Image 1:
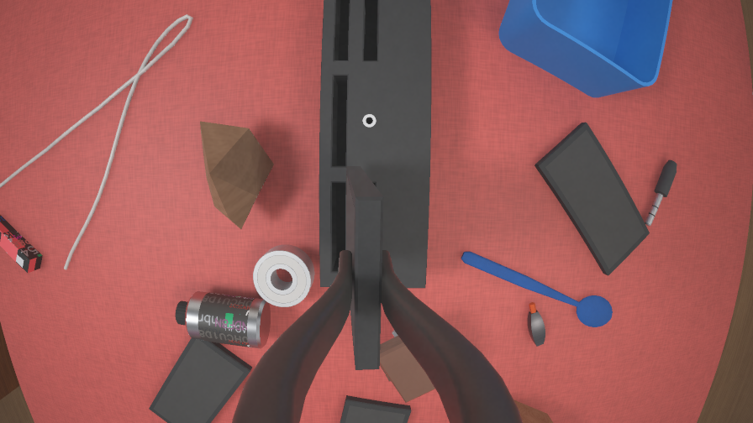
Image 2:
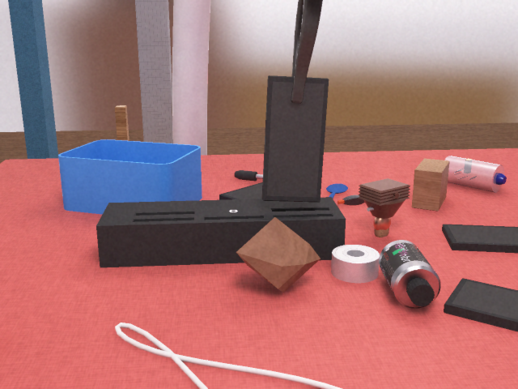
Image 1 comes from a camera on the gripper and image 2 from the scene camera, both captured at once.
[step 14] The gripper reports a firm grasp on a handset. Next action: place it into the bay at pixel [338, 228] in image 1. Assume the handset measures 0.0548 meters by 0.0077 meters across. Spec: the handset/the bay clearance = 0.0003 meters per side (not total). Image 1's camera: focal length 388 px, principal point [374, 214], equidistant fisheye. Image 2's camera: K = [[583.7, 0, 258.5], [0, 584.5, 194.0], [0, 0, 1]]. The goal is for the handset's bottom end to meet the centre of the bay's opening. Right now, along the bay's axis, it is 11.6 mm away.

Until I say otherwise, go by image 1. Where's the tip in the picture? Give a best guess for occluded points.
[352, 213]
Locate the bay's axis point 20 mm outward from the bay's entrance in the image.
[335, 234]
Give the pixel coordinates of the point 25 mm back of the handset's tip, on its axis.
[354, 223]
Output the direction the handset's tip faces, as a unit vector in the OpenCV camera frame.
[-0.09, -0.20, 0.98]
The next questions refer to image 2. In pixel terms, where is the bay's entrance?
[303, 215]
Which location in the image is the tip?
[290, 200]
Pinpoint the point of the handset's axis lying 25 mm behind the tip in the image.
[292, 174]
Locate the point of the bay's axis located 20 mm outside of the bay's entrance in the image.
[303, 194]
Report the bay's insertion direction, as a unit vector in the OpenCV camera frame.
[0.00, 0.96, 0.30]
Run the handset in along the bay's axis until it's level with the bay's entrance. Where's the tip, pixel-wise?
[290, 212]
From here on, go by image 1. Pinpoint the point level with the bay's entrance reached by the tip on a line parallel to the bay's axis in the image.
[353, 211]
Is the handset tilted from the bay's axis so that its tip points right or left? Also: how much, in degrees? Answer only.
5 deg left
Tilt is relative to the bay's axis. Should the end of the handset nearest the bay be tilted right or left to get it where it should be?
right
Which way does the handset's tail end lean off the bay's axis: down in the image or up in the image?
Down
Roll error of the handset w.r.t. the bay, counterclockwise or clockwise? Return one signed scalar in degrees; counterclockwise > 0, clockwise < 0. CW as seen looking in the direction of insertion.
0
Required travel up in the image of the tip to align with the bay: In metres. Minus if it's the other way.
-0.0105
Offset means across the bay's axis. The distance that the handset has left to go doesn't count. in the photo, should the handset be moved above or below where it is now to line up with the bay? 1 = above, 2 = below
2
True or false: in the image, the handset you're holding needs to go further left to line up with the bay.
True
